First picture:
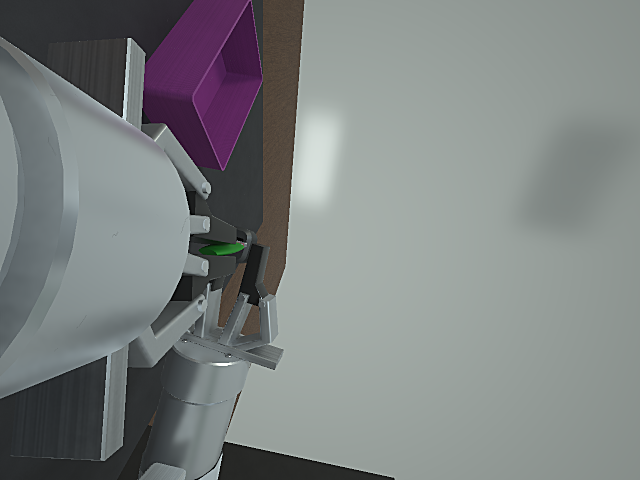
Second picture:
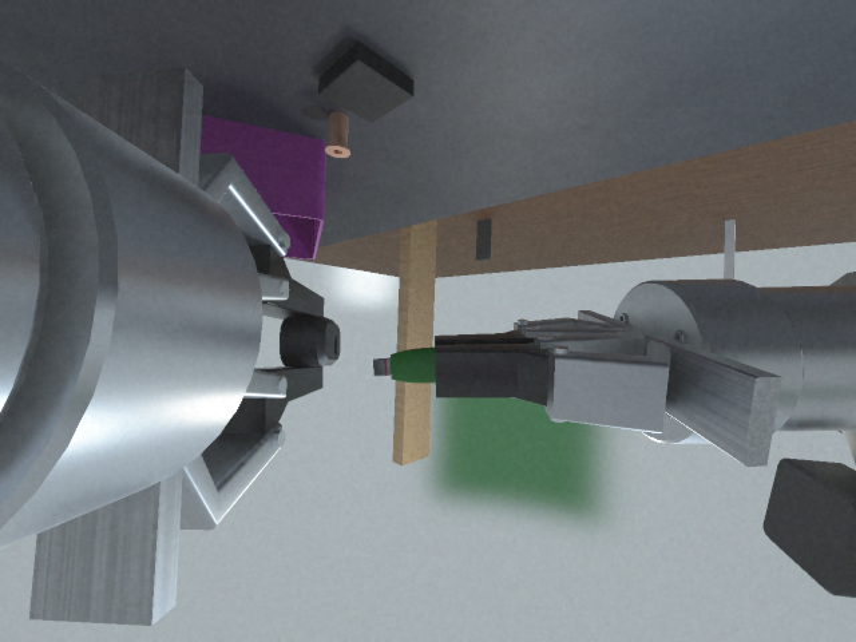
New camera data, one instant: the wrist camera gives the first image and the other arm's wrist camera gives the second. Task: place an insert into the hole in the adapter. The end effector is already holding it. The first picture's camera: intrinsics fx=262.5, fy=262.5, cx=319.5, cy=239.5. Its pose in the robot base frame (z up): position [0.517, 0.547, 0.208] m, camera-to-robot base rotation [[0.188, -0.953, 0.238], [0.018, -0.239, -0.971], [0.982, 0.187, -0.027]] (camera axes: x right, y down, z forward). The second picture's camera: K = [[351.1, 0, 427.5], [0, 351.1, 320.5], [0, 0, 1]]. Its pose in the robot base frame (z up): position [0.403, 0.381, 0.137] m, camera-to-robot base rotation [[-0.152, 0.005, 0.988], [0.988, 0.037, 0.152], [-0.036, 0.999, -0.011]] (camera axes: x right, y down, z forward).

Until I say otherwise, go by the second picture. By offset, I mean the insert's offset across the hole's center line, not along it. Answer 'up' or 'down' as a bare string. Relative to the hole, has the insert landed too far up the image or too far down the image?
down
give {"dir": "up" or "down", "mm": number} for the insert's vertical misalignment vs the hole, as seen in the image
{"dir": "down", "mm": 9}
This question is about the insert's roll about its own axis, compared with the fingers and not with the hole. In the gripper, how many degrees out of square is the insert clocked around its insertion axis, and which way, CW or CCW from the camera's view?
14.7° CW
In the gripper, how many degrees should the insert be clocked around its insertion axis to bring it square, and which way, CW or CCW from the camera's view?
14.7° CCW
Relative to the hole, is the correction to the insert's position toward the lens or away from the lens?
Away from the lens
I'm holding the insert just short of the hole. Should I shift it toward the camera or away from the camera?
I should shift it away from the camera.
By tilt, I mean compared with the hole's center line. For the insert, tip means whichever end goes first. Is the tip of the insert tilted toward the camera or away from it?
away
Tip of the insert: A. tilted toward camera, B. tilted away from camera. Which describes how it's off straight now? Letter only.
B
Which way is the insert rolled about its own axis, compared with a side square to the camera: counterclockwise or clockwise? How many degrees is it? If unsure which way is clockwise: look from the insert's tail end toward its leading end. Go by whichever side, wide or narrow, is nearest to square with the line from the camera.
Hard to tell from this view: somewhere between 19.0° clockwise and 17.0° counterclockwise. A closer look or another angle would help.
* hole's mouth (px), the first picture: (238, 240)
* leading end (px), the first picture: (241, 243)
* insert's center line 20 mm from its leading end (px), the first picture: (226, 247)
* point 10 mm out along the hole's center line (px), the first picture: (232, 238)
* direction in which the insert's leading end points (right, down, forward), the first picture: [0.14, -0.09, 0.99]
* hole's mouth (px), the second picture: (335, 344)
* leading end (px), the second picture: (374, 367)
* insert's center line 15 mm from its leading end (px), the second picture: (410, 366)
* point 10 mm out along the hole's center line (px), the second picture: (360, 344)
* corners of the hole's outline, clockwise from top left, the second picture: (334, 335), (337, 335), (337, 354), (334, 354)
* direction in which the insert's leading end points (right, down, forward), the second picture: [-0.98, 0.06, 0.20]
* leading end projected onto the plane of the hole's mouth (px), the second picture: (334, 368)
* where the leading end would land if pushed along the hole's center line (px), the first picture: (250, 245)
